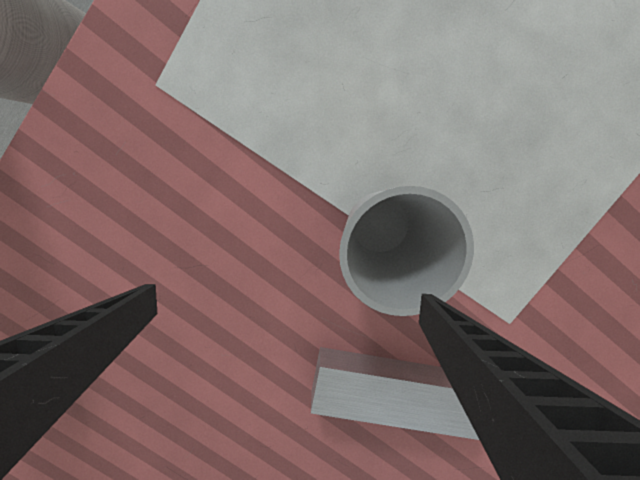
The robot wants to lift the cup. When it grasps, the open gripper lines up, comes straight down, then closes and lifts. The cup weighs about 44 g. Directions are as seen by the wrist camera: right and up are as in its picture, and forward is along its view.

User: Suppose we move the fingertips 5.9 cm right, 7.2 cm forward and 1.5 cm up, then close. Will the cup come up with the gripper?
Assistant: Yes

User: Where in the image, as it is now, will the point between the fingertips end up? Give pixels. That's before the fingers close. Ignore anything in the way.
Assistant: (404, 253)
